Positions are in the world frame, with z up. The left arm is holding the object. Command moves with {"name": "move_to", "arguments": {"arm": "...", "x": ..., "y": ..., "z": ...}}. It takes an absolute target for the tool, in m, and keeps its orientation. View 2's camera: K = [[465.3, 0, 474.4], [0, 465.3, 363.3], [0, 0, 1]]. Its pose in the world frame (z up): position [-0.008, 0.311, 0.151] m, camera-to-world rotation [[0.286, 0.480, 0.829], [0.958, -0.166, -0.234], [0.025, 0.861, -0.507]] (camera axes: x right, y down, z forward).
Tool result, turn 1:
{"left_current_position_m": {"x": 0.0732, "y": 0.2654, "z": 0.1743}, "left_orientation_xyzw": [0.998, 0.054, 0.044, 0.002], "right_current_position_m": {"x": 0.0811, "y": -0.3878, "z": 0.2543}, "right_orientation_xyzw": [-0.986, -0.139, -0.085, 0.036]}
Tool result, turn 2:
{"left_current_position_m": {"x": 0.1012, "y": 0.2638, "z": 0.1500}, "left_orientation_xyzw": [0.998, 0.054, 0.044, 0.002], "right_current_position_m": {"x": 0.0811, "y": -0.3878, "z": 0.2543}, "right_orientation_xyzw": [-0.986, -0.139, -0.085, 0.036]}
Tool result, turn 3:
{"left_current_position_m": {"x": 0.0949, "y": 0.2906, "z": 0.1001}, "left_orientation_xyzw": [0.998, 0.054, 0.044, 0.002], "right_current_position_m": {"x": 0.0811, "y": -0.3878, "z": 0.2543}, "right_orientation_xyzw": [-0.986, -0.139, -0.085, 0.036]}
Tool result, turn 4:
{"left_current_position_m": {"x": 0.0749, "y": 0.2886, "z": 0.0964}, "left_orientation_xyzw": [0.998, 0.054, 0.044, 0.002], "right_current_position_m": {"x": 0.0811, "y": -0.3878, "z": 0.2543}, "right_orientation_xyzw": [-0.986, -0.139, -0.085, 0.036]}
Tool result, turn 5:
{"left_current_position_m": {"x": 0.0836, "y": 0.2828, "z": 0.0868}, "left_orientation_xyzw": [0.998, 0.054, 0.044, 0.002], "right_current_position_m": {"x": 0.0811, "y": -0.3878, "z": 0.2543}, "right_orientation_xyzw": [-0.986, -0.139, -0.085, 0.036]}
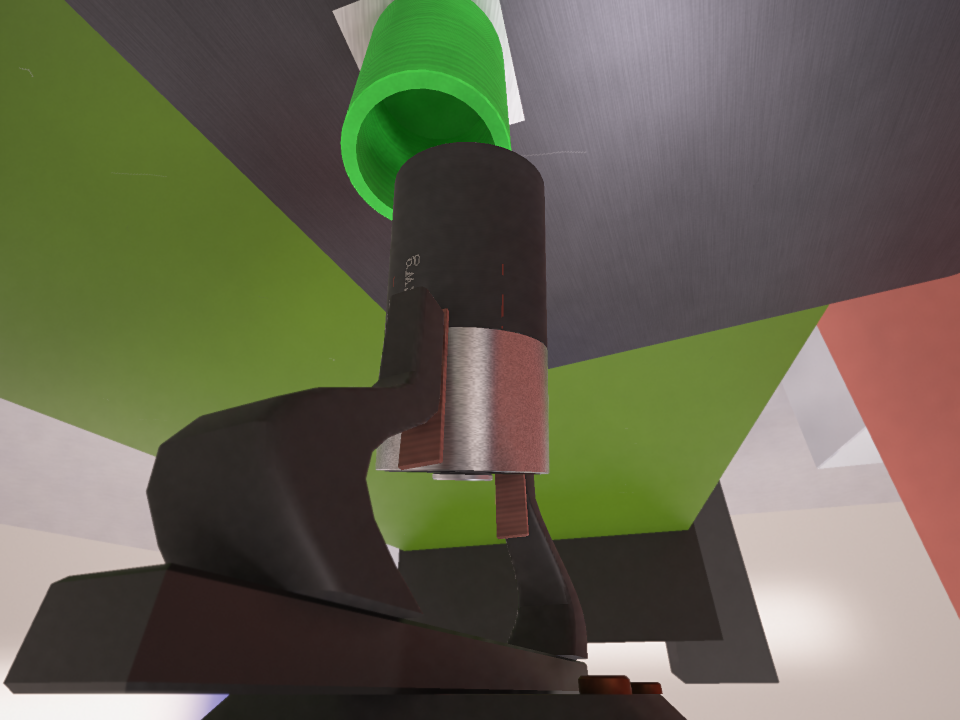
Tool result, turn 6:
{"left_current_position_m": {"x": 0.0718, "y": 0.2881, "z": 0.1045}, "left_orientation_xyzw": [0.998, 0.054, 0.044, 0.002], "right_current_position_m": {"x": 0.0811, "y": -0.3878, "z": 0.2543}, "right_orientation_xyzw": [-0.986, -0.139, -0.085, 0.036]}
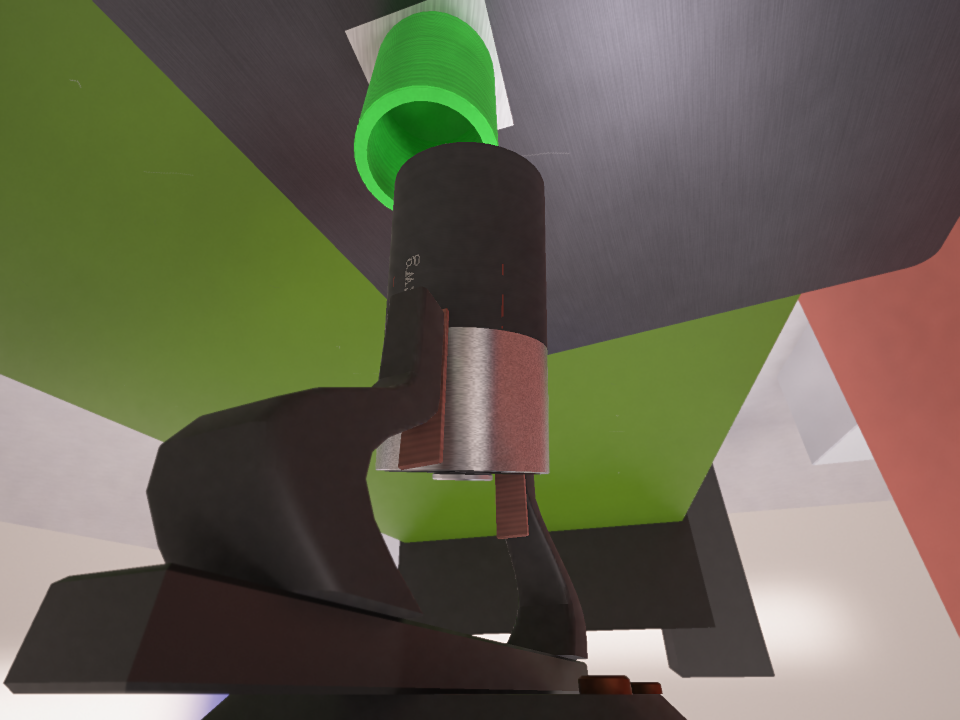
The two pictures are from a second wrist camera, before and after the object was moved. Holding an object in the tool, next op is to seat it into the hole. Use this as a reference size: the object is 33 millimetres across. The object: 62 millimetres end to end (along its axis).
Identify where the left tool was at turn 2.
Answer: {"x": 0.1012, "y": 0.2638, "z": 0.1500}
